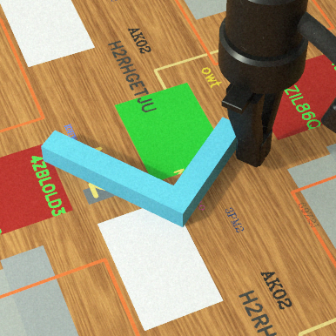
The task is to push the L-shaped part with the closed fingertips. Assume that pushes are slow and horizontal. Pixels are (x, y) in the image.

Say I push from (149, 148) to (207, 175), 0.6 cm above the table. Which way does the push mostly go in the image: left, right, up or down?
right

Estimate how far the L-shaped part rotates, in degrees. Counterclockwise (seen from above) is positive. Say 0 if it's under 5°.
-6
